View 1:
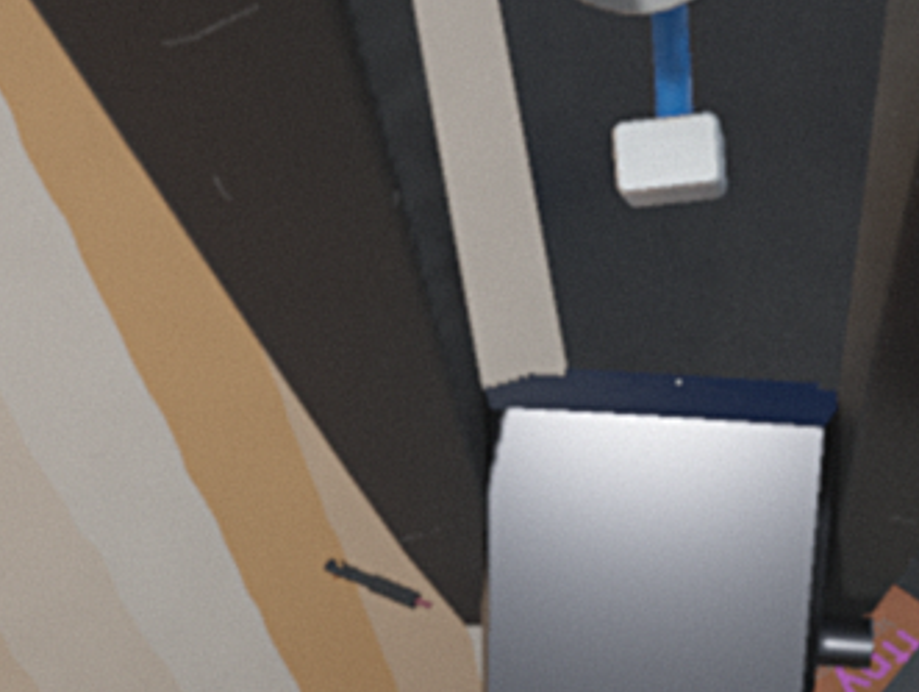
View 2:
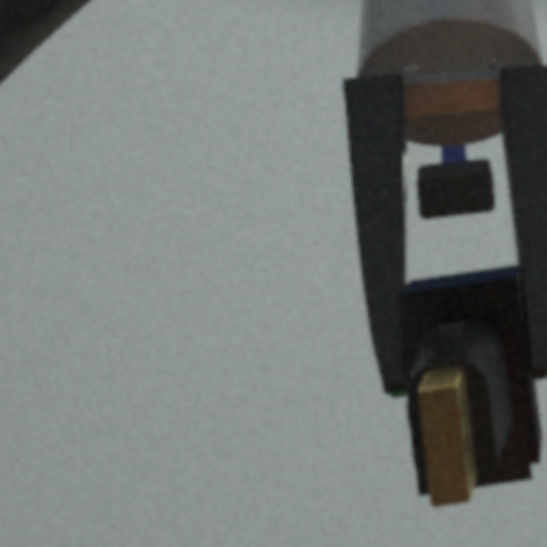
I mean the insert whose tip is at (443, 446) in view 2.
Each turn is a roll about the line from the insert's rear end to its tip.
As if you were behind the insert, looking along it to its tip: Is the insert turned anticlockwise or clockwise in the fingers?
Clockwise
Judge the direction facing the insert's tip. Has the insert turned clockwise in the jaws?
No
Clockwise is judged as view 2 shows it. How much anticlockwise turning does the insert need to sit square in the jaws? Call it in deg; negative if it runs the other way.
-4
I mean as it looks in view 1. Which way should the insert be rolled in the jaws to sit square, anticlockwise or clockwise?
Anticlockwise
